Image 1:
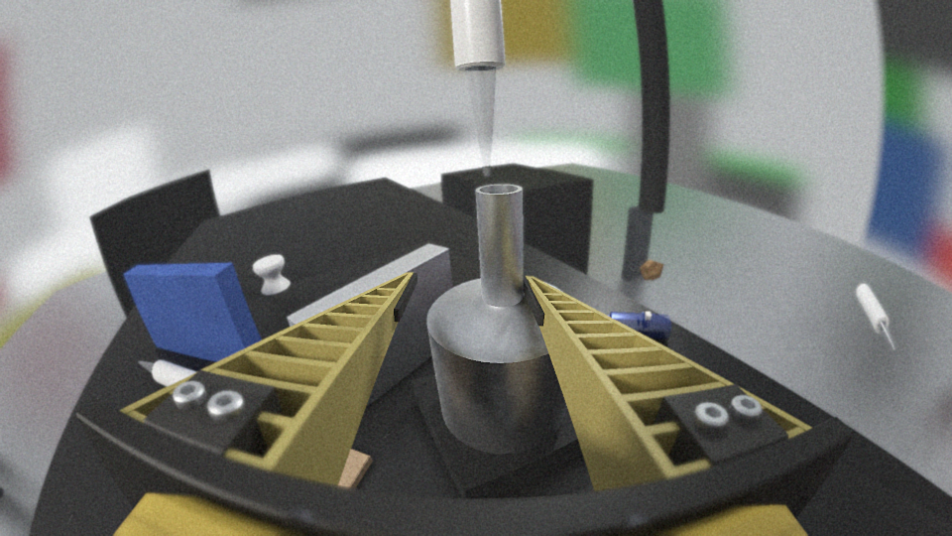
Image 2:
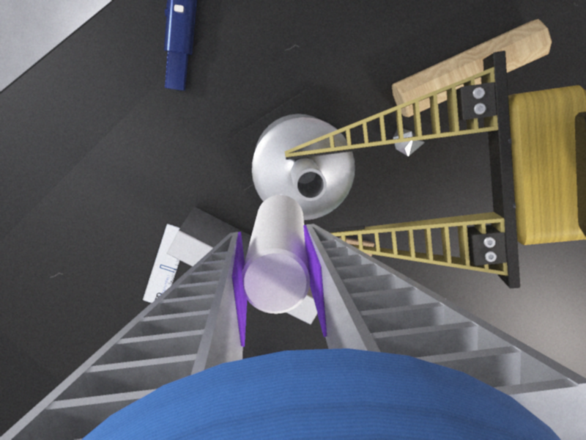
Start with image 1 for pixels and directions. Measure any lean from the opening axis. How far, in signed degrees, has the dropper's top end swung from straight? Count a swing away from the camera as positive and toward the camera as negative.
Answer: +2°
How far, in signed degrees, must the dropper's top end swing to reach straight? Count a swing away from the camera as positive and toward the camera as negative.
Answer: -2°
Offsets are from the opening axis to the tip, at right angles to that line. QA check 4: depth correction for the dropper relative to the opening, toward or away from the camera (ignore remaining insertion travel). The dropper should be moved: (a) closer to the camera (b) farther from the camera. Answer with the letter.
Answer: a
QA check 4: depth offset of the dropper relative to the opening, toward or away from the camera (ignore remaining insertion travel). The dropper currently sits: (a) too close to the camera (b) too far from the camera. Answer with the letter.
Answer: b
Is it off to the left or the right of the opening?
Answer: left
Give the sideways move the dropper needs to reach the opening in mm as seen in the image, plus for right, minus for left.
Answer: +4.0 mm
